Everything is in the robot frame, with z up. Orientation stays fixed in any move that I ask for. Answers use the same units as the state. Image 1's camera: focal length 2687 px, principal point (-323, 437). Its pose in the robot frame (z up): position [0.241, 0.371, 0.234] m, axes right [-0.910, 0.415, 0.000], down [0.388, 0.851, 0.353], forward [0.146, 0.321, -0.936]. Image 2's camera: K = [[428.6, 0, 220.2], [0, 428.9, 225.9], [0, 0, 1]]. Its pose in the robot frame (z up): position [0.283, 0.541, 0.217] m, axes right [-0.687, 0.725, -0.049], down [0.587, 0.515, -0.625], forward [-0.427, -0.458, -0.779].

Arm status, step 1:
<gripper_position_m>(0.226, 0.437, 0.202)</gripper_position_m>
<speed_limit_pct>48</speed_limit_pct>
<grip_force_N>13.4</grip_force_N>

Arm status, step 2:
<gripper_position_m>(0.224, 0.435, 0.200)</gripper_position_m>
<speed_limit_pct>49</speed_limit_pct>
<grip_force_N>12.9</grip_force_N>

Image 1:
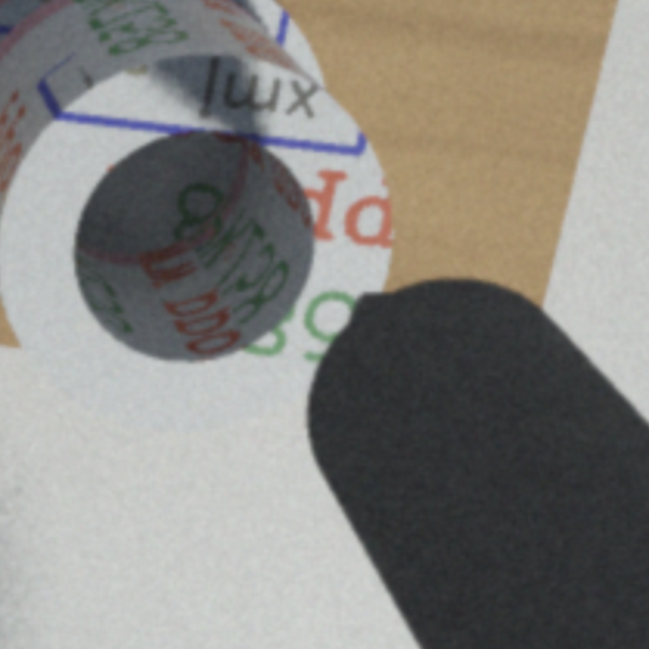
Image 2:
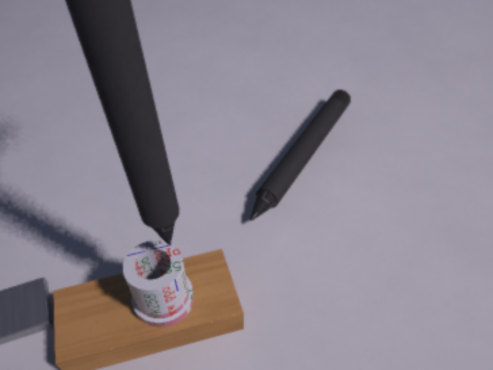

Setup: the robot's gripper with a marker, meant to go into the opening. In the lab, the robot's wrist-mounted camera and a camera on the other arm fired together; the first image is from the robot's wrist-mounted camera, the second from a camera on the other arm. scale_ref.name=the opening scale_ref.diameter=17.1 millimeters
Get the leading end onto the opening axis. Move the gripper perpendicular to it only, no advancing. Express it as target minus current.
(0.008, -0.004, 0.000)
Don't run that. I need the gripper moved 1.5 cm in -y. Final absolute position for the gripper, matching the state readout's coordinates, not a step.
(0.224, 0.420, 0.200)
